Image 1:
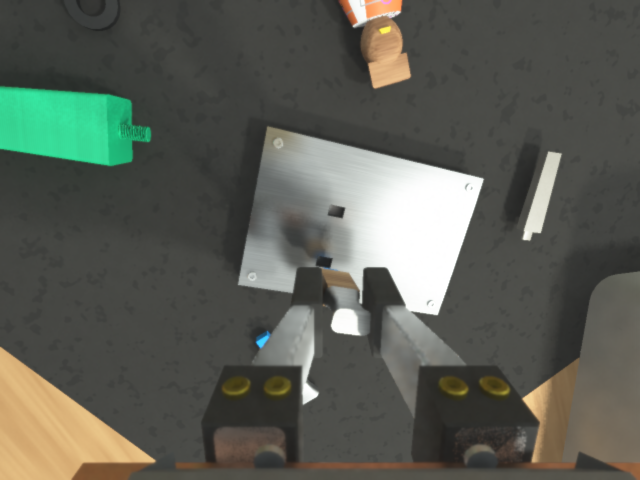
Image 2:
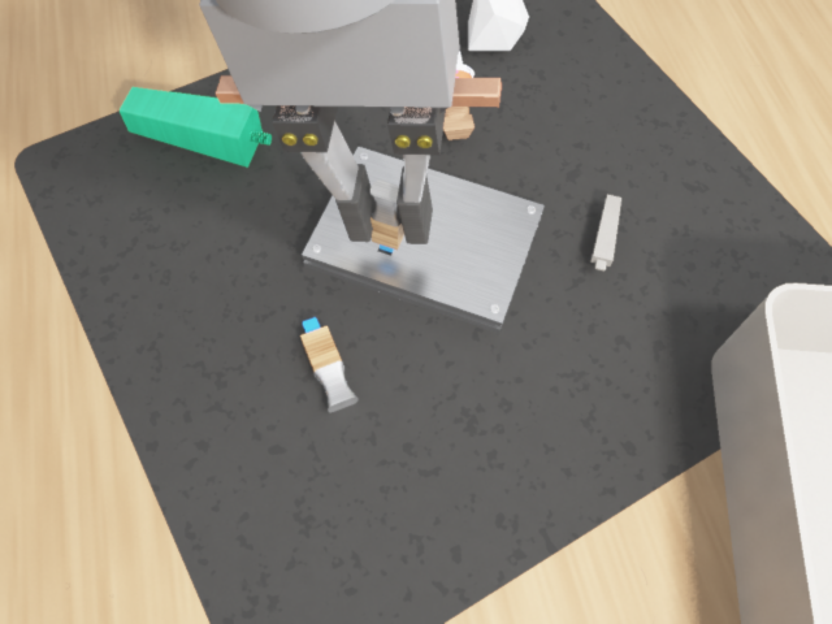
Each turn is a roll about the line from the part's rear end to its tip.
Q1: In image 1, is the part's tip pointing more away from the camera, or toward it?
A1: Away

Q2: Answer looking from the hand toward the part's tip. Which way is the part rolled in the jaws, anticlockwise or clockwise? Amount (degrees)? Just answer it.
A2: 13° clockwise
